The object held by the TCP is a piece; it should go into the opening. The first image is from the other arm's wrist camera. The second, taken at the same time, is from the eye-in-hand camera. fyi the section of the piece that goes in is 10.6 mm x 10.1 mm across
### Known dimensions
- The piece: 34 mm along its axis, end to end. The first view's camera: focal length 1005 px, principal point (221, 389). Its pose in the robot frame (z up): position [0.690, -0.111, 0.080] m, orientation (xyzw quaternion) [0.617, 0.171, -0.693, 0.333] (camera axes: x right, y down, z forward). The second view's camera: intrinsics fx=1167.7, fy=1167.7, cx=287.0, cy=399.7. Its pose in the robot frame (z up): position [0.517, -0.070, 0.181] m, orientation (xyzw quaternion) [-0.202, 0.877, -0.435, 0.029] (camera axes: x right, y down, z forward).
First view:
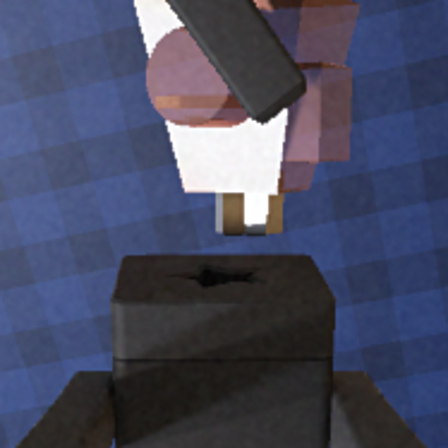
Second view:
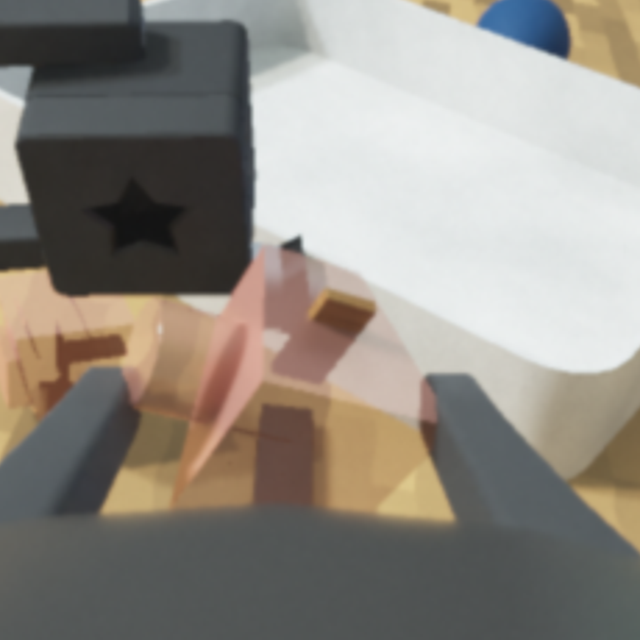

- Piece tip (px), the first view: (247, 233)
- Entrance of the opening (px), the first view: (220, 275)
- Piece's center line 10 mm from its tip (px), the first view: (248, 167)
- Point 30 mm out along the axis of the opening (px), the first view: (221, 44)
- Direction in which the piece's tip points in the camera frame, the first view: [-0.01, 0.97, 0.24]
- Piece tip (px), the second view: (282, 260)
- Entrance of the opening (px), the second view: (139, 222)
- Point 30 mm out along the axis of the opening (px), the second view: (114, 403)
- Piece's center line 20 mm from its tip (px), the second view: (295, 377)
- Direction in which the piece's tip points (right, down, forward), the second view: [-0.08, -0.78, 0.61]
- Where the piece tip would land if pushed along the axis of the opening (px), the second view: (283, 248)
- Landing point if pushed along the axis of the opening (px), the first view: (247, 247)

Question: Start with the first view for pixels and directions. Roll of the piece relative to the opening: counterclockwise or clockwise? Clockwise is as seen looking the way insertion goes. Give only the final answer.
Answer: Clockwise

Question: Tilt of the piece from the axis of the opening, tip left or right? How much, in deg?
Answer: 0 deg

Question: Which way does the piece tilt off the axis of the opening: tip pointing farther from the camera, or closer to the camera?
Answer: Closer

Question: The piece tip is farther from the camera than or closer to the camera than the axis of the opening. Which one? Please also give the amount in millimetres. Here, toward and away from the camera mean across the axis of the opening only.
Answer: 19 mm farther

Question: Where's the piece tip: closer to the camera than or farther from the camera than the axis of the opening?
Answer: Farther

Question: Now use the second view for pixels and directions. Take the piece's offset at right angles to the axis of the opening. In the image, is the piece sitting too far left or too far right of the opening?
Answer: Right

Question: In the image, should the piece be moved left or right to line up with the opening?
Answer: Left
